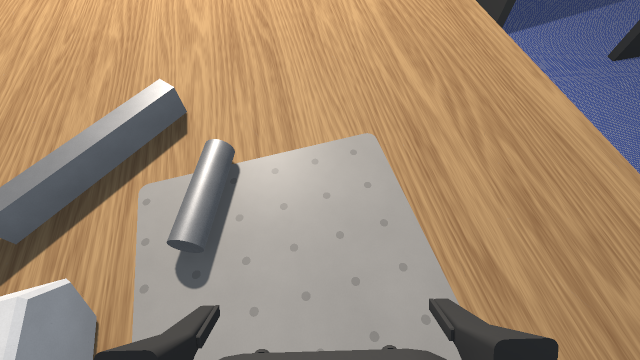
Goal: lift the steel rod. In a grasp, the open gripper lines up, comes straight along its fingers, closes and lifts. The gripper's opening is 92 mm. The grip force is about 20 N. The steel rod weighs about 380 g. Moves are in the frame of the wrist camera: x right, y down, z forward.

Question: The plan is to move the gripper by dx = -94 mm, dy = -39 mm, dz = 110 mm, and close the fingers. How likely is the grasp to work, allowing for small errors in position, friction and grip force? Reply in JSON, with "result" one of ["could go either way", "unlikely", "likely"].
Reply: {"result": "likely"}

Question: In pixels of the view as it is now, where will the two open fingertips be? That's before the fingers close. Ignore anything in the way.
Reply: (146, 202) and (261, 198)
